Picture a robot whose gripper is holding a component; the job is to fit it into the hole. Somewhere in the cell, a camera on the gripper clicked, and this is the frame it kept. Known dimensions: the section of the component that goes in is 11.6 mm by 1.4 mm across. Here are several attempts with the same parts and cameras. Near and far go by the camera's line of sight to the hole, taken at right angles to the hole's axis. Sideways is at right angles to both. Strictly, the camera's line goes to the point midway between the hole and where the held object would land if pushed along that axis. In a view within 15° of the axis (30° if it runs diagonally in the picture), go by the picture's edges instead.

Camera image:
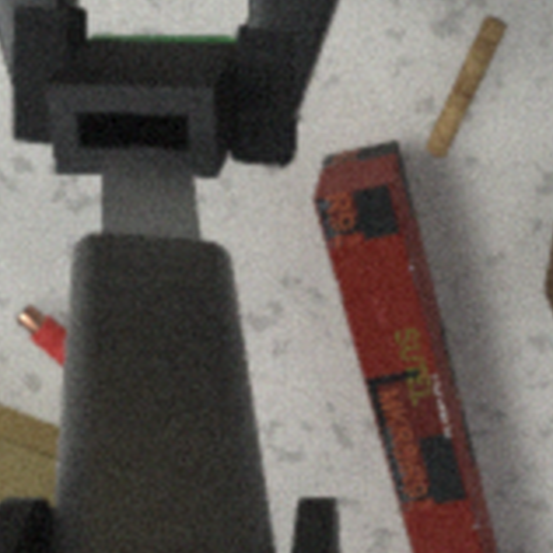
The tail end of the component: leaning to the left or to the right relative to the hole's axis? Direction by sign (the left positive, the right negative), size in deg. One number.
-11
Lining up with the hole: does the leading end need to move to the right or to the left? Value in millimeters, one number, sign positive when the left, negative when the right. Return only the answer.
2.3
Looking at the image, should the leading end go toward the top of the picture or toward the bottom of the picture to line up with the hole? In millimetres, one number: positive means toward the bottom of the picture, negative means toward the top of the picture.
-1.7
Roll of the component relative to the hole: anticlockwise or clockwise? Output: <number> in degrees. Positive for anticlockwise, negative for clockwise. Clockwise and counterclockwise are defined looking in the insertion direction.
-8
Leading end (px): (147, 149)
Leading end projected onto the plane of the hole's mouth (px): (150, 144)
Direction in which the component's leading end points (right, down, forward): [-0.16, -0.53, 0.83]
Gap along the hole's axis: 2.4 mm

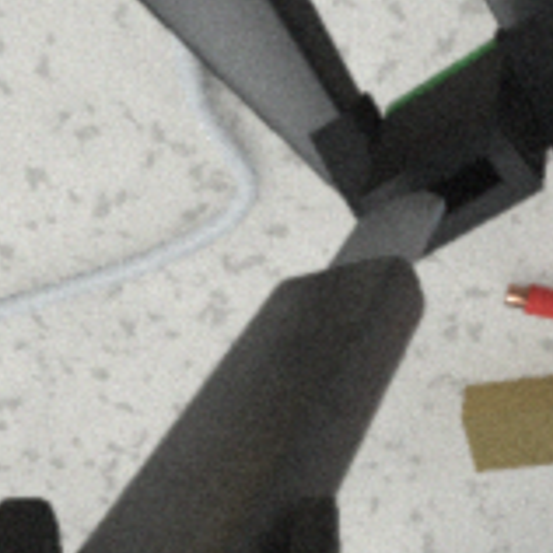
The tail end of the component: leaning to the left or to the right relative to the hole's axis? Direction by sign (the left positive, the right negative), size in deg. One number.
6
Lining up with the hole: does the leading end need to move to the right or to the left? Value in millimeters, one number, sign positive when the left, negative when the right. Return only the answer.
-4.9
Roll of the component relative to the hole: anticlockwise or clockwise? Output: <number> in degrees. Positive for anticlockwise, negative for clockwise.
-17
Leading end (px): (413, 196)
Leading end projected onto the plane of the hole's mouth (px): (414, 190)
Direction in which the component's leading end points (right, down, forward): [0.18, -0.47, 0.86]
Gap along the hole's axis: 1.6 mm

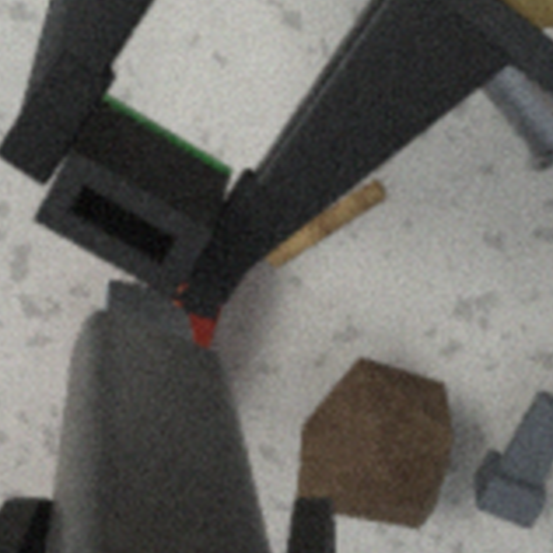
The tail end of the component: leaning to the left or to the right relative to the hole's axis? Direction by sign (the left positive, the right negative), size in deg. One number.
-4
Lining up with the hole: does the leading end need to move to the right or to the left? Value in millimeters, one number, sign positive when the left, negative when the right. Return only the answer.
6.4
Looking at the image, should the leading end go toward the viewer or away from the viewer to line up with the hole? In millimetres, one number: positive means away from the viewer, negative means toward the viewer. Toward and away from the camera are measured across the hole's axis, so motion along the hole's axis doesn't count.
-4.1
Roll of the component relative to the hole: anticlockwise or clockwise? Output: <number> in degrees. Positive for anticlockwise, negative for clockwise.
6
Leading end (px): (146, 289)
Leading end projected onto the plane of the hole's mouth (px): (154, 269)
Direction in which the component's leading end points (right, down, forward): [-0.17, -0.35, 0.92]
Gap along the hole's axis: 7.5 mm

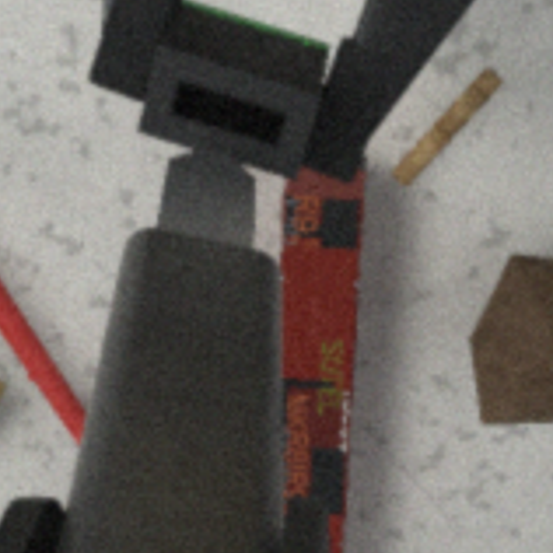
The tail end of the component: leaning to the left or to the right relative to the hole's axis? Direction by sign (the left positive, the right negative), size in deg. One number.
-4
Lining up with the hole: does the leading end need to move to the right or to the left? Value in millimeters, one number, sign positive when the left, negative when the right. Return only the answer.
-0.1
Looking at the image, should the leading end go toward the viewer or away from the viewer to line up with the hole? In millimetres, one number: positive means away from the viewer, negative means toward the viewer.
-5.0
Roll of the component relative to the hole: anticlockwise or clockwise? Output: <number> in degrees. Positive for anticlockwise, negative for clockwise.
3
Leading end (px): (213, 153)
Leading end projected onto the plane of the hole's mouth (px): (215, 147)
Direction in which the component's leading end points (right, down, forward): [-0.07, -0.53, 0.84]
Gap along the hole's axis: 2.7 mm

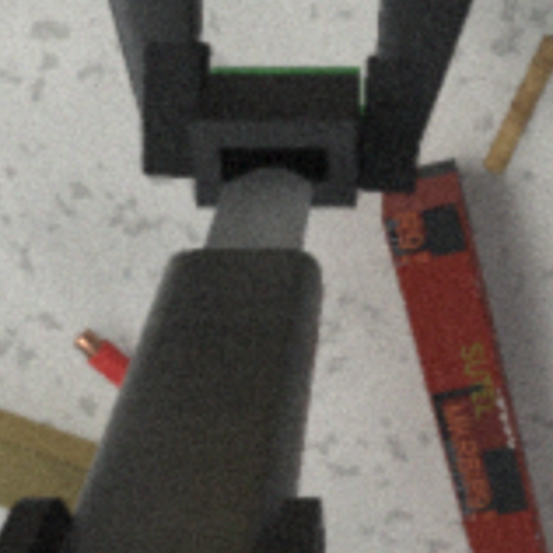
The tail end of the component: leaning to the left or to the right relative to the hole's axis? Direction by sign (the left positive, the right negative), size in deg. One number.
0
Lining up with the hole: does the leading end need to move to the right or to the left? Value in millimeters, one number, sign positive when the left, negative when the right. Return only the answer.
0.0
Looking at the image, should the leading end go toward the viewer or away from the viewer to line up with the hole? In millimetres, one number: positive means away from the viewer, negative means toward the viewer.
0.0
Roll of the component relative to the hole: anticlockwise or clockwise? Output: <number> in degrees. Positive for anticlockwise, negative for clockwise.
0
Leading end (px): (272, 170)
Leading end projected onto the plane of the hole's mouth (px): (274, 165)
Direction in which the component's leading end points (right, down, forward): [0.00, -0.51, 0.86]
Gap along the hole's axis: 2.4 mm

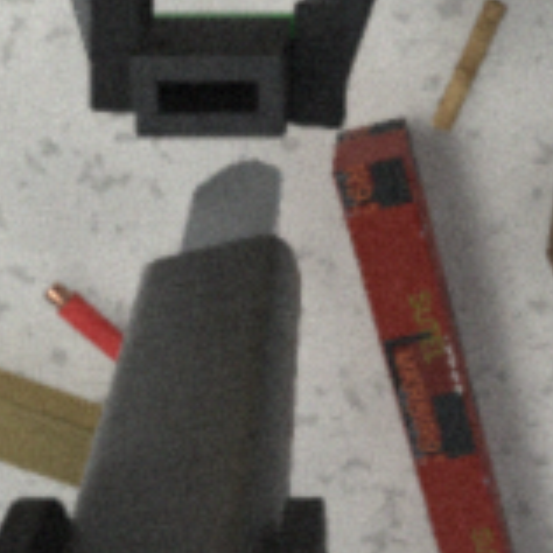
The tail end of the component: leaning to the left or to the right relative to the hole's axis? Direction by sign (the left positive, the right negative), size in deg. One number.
-2
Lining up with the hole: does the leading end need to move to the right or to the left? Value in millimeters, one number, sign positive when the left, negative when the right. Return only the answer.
7.6
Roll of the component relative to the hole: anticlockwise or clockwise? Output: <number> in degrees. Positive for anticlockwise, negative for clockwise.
13
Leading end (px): (242, 164)
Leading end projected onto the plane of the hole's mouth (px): (258, 111)
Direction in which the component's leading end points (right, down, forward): [-0.04, -0.52, 0.85]
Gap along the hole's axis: 25.7 mm

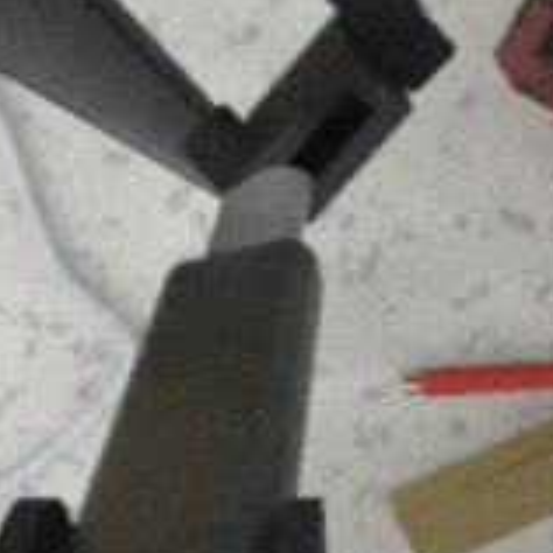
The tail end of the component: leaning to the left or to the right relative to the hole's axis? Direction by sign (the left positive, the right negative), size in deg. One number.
5
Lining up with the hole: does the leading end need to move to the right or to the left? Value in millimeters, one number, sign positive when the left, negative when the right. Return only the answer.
-7.9
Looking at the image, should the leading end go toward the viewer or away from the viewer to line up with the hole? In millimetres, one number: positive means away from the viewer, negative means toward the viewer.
-0.7
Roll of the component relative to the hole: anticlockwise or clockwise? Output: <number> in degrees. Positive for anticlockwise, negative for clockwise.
-34
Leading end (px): (272, 170)
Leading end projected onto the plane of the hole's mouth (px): (272, 149)
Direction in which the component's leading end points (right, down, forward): [0.00, -0.51, 0.86]
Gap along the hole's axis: 9.6 mm

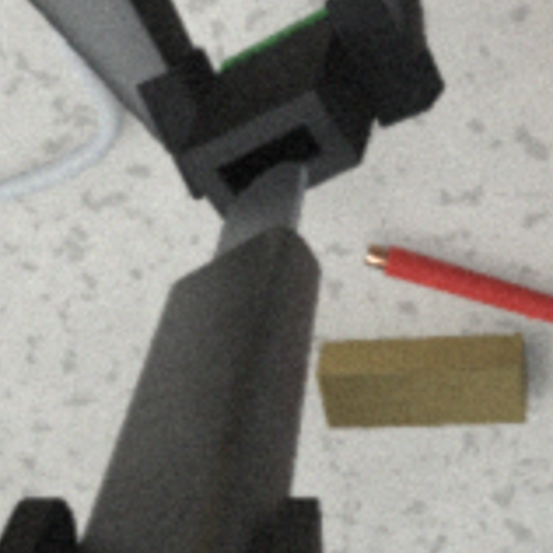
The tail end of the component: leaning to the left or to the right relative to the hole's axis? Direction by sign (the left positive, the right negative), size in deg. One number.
-2
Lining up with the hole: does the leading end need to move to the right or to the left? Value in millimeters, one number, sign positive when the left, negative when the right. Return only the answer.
1.0
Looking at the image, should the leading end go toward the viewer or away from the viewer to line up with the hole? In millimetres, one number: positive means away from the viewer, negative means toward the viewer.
-0.7
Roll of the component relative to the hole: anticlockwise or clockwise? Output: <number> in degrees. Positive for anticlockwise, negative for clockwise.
0
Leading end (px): (272, 170)
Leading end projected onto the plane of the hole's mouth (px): (273, 168)
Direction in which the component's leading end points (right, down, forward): [0.00, -0.51, 0.86]
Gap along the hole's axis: 0.6 mm
